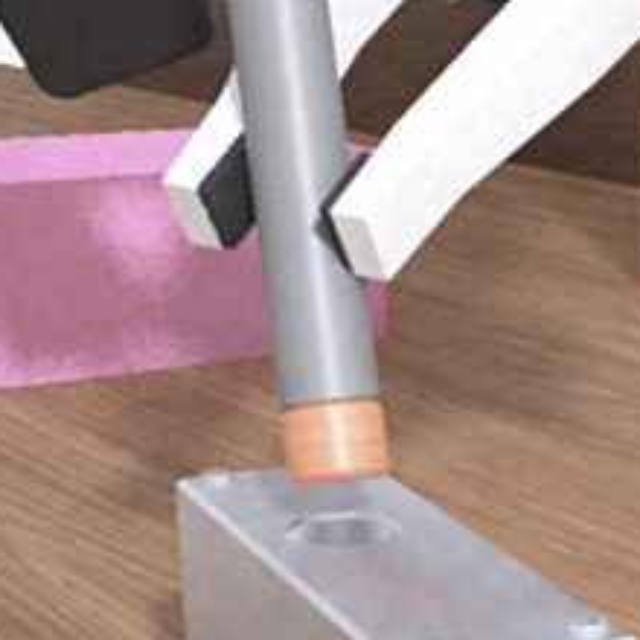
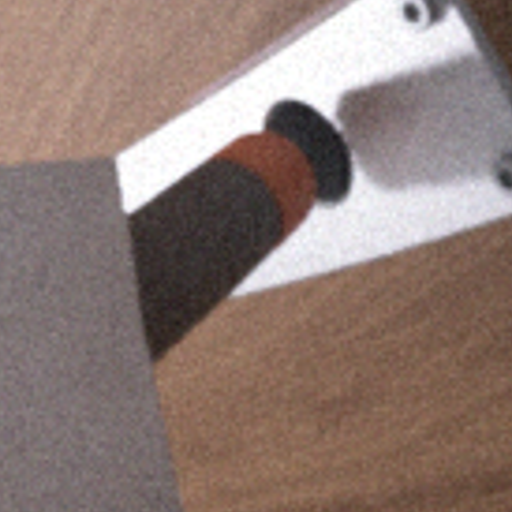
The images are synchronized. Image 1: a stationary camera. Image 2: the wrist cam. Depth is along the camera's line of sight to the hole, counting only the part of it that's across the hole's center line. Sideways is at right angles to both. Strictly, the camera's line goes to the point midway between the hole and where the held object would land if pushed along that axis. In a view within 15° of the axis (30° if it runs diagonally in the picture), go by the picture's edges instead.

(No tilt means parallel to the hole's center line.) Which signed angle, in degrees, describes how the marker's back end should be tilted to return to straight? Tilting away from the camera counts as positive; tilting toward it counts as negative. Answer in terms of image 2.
+20.4°
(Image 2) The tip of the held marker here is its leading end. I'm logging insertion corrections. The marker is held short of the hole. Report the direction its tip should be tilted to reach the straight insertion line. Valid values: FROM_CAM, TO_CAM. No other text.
TO_CAM
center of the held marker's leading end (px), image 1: (340, 480)
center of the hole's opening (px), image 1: (341, 528)
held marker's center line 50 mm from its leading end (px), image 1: (299, 159)
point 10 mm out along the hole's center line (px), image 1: (339, 466)
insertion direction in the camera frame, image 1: [-0.03, 0.95, 0.32]
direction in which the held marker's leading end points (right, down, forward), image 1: [0.13, 0.99, -0.01]
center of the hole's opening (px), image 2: (305, 153)
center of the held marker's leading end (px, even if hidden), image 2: (268, 180)
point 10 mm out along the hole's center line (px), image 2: (256, 187)
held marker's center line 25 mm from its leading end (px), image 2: (172, 260)
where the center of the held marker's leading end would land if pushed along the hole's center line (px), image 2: (306, 154)
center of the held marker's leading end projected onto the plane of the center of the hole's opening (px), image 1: (342, 528)
